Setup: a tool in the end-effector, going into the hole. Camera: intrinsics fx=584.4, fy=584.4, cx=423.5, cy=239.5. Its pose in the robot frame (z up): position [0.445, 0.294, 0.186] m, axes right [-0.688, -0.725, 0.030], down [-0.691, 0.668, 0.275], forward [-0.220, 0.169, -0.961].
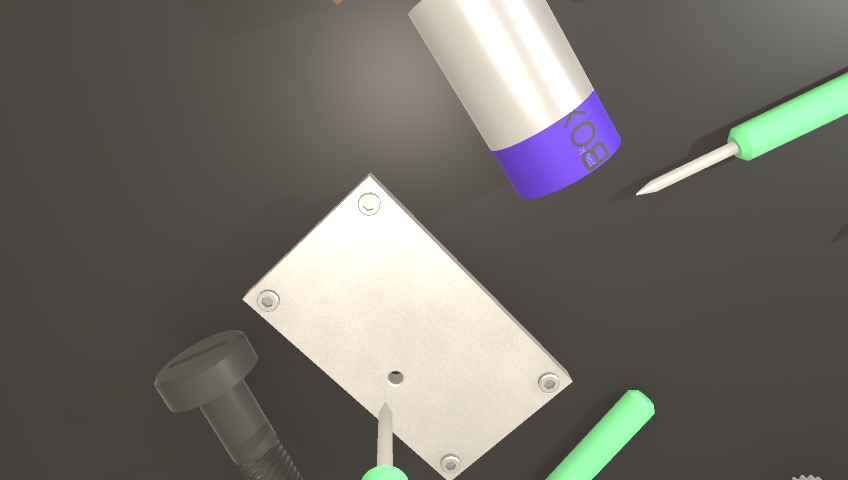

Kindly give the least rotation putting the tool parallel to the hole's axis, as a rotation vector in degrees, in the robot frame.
[-1, 1, 0]
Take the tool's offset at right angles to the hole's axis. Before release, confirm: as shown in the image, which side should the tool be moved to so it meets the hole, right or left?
Right
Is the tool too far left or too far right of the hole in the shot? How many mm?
Left, 2.6 mm
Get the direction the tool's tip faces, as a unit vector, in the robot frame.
[0.02, 0.02, -1.00]
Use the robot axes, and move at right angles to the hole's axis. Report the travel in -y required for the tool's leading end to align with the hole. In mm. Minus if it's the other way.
2.0
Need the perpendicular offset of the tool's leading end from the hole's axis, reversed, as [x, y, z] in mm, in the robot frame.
[-1.7, -2.0, 0.0]
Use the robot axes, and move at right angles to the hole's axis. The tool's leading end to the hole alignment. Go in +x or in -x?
-x
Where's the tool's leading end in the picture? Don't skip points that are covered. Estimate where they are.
(385, 403)
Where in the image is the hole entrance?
(395, 378)
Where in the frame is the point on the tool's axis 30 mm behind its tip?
(384, 472)
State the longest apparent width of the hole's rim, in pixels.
15 px
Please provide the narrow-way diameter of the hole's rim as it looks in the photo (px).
13 px
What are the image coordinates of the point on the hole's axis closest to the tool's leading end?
(394, 402)
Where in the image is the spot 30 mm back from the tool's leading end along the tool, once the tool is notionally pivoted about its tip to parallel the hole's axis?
(381, 471)
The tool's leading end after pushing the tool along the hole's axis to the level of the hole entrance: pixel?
(387, 379)
